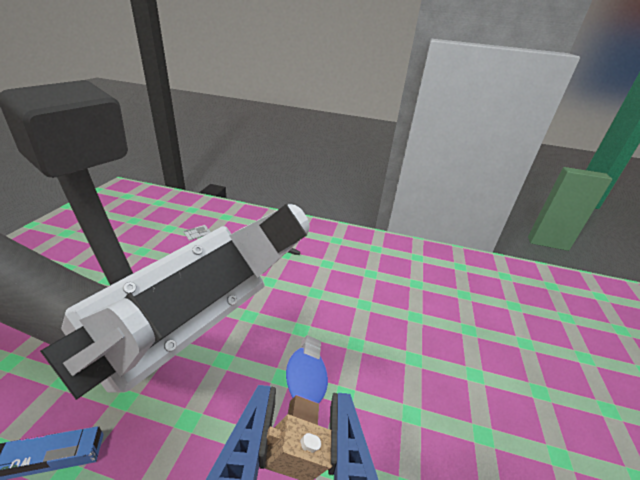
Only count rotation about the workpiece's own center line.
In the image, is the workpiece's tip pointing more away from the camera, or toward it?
away
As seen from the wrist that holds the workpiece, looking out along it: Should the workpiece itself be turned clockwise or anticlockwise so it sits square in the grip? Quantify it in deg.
anticlockwise, 25 deg
